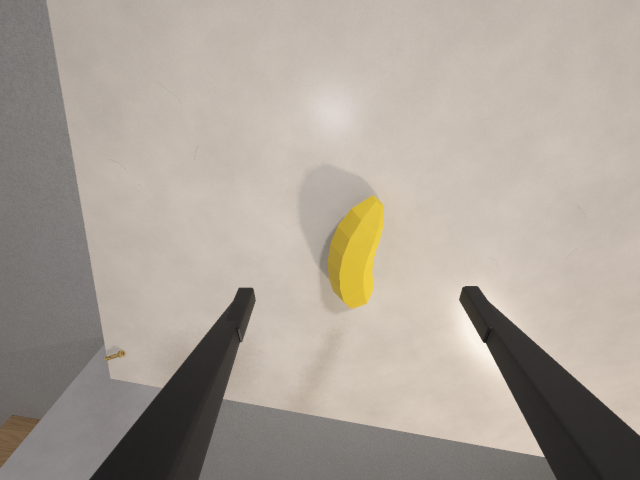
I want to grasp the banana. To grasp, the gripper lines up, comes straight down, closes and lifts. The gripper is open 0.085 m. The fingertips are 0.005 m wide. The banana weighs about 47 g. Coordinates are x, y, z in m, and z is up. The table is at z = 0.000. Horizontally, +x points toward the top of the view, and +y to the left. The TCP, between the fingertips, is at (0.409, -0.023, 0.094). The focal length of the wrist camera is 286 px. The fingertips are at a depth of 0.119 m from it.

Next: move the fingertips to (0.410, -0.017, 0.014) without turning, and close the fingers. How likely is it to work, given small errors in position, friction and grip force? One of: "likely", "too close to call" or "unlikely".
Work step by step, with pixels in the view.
Open fingertips: (273, 212) and (402, 210)
Their height above the table: 0.014 m
Way in: clear.
The fingers overlap it by 0.006 m from their tips.
They meet a corner or a slope.
That's too steep for friction to hold.
Answer: unlikely

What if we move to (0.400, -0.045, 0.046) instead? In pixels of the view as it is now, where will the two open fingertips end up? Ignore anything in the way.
(313, 251) and (461, 250)

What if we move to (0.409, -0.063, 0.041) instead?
(344, 234) and (494, 232)

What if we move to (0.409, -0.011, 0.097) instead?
(224, 297) and (431, 296)

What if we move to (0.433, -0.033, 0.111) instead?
(264, 273) and (529, 271)

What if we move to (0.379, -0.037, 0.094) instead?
(291, 342) and (474, 343)

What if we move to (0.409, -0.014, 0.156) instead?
(156, 468) and (527, 476)

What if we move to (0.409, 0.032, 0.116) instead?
(89, 331) and (325, 332)

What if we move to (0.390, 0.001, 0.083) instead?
(216, 308) and (390, 307)
